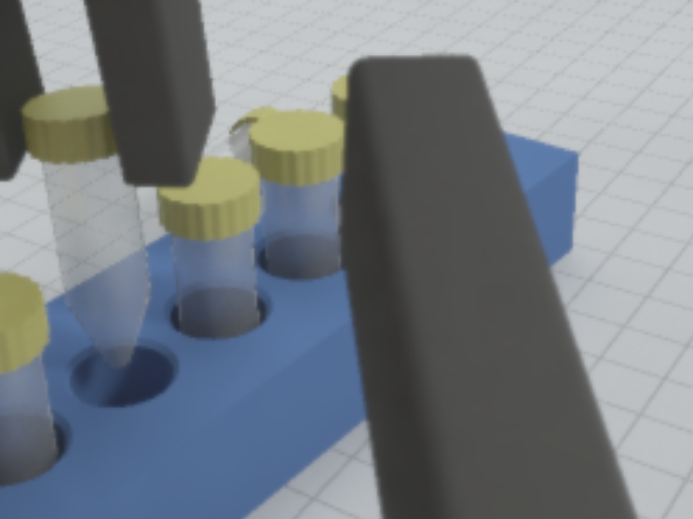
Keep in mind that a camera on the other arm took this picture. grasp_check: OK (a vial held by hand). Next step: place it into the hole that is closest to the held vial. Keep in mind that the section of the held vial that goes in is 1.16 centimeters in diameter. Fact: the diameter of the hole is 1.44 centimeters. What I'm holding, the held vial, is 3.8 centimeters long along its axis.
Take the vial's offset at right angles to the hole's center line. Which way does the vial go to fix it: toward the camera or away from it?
Toward the camera, 1.6 mm.
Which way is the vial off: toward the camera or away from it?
Away from the camera, 1.6 mm.
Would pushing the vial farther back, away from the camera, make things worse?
Yes
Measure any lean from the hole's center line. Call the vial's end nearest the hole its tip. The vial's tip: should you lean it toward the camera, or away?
away
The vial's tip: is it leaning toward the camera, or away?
toward
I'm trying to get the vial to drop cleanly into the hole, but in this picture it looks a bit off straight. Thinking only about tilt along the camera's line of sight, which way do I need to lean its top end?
Toward the camera
